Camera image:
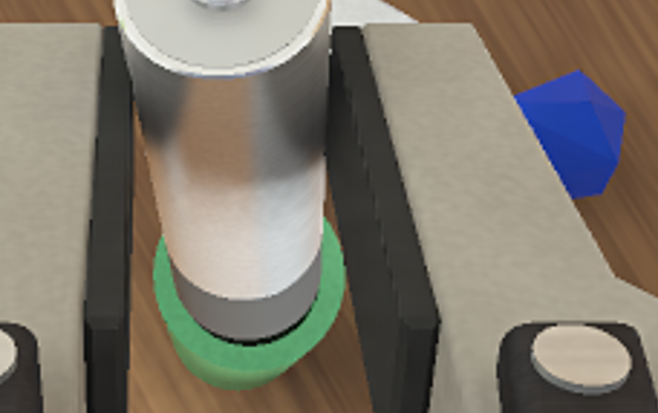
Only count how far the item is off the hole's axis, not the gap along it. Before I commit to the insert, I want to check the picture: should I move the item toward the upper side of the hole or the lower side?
Move it toward the upper side in the picture.

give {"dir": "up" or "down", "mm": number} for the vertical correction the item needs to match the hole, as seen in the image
{"dir": "up", "mm": 0.8}

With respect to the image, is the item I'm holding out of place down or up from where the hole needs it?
down

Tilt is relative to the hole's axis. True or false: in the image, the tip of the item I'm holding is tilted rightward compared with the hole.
True

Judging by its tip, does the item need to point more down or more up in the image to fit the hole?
up
